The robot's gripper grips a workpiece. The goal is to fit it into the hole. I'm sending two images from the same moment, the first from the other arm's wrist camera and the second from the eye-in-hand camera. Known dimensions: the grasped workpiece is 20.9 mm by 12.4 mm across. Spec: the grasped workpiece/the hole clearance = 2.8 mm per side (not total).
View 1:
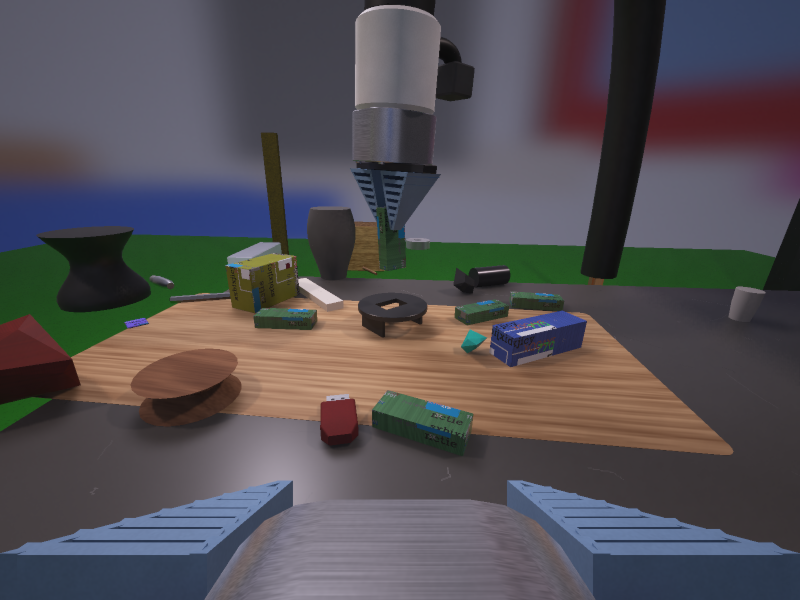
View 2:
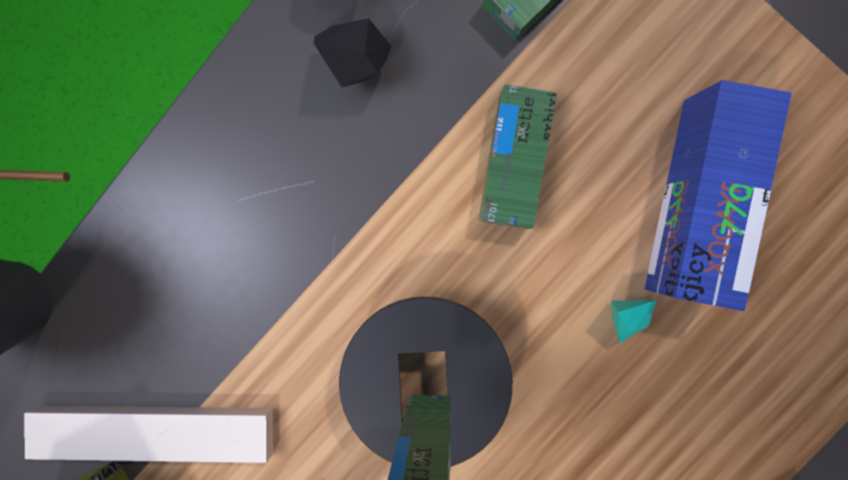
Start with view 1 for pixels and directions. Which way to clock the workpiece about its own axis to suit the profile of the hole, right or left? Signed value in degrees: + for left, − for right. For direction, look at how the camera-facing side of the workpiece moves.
-3
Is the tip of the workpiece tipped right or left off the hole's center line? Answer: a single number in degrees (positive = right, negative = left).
3
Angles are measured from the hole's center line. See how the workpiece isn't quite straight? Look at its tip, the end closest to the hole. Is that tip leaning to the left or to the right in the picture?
Right
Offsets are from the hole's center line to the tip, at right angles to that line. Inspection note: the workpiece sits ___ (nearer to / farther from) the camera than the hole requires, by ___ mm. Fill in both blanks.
Nearer to, 2.8 mm
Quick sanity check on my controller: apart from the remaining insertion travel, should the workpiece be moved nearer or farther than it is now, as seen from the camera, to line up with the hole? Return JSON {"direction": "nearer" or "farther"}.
{"direction": "farther"}
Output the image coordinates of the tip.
[392, 268]
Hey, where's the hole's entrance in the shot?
[391, 303]
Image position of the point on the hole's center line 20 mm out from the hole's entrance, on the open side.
[391, 283]
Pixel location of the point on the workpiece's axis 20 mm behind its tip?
[391, 246]
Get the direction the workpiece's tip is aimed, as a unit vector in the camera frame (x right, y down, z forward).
[0.04, 0.94, 0.33]
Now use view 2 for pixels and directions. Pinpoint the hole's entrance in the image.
[423, 386]
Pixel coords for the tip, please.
[429, 428]
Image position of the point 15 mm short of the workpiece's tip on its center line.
[426, 453]
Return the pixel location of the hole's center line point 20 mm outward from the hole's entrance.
[421, 406]
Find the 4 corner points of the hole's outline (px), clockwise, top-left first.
[397, 353], [445, 351], [448, 420], [401, 422]
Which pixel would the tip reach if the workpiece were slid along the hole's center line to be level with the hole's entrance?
[430, 389]
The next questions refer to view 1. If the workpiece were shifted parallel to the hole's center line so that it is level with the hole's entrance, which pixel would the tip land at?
[392, 304]
